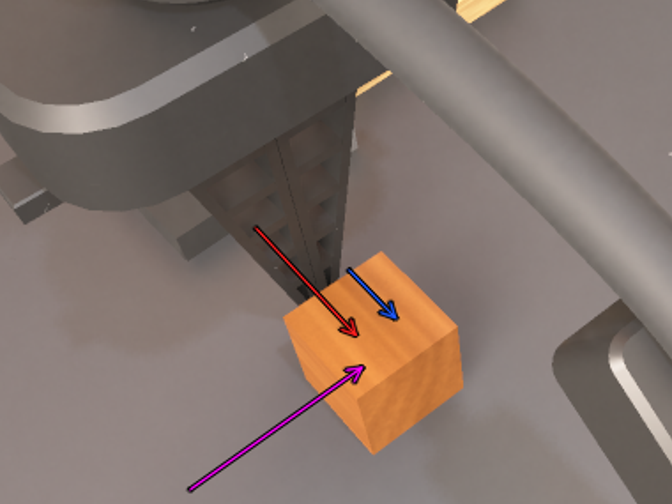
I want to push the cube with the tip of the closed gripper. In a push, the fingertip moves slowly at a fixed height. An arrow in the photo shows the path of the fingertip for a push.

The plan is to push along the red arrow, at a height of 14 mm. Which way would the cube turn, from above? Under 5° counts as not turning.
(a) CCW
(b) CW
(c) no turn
c
